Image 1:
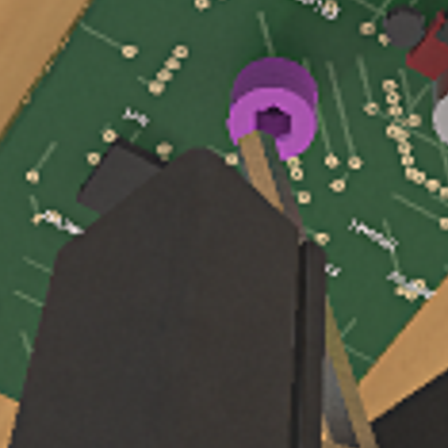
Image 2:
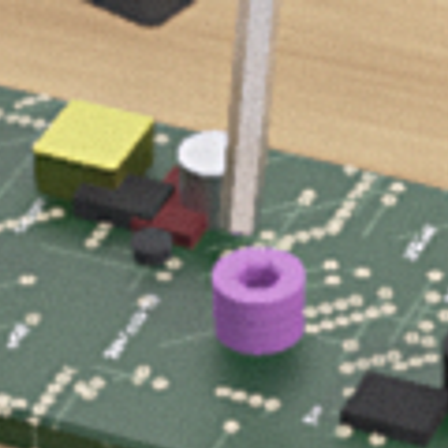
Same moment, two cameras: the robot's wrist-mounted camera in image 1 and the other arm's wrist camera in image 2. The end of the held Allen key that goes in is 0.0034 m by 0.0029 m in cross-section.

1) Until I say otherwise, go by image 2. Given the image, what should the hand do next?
Tilt the held Allen key's rear end 6° to the left and 16° toward the viewer, pivoting on its leading end. Move the held Allen key 1.5 mm to the right and 1.4 mm away from the viewer. Then guide it straight in.
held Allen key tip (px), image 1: (254, 143)
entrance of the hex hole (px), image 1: (271, 124)
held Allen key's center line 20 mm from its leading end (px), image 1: (310, 317)
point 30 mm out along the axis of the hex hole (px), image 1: (251, 351)
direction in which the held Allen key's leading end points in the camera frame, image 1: [-0.25, -0.57, 0.78]
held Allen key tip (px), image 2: (239, 228)
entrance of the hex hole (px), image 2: (258, 275)
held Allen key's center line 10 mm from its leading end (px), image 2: (250, 104)
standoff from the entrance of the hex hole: 5.5 mm
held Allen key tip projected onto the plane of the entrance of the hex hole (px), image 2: (240, 285)
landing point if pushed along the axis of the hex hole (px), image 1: (258, 107)
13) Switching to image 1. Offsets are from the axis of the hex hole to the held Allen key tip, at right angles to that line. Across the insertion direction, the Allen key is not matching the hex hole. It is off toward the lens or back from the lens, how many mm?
Toward the lens, 1.6 mm.
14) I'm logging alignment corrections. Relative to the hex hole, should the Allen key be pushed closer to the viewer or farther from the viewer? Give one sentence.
It should be pushed farther from the viewer.
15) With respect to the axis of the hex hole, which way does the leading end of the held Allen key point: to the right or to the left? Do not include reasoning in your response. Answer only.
left
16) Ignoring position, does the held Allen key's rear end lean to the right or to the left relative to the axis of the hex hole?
right
